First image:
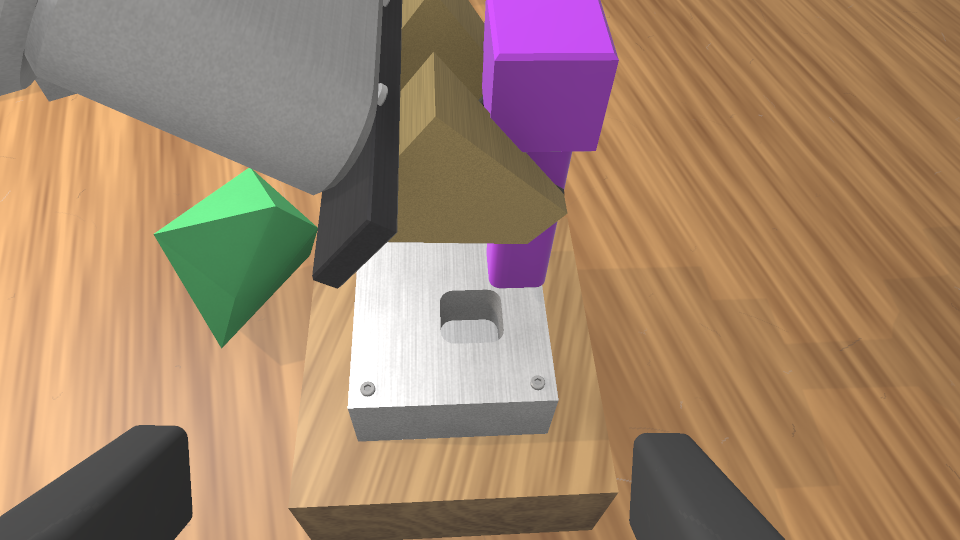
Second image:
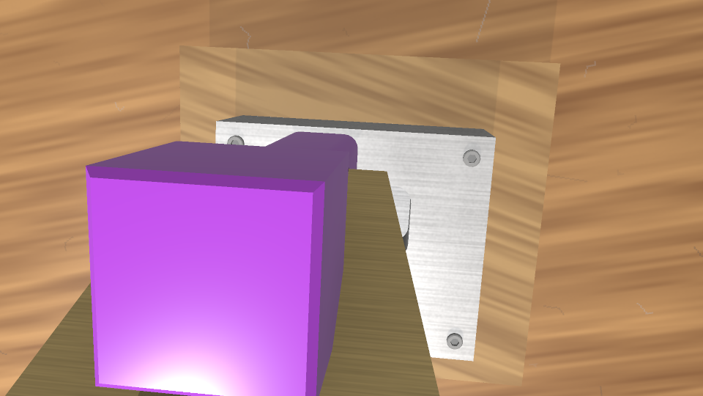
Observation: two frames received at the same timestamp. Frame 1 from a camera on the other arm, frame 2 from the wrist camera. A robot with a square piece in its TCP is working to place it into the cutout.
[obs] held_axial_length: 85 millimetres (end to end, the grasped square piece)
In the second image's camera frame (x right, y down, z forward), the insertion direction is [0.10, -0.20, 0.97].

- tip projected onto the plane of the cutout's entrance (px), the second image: x=325, y=163
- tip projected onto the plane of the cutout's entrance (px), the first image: x=513, y=281
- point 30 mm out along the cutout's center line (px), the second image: x=363, y=254
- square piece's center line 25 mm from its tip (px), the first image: x=522, y=212
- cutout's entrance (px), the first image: x=471, y=315
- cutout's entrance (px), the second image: x=372, y=221

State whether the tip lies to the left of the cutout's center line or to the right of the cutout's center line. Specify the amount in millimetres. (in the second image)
12.1 mm left

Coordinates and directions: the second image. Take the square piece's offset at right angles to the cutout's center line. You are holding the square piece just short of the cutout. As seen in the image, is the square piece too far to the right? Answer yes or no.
No

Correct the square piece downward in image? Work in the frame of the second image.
Yes
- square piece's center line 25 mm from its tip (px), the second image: x=302, y=187
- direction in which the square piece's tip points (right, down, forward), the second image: [0.10, -0.20, 0.97]
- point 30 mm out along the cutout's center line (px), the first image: x=474, y=258
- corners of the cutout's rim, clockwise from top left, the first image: x=439, y=290, x=499, y=289, x=505, y=342, x=441, y=344
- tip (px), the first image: x=515, y=264
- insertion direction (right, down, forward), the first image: [-0.03, 0.59, 0.81]
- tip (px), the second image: x=320, y=169

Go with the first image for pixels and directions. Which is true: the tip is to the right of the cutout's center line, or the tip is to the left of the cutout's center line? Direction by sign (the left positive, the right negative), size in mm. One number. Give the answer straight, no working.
-12.2

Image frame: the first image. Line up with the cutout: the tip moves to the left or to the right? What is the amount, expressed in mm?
12.2 mm left
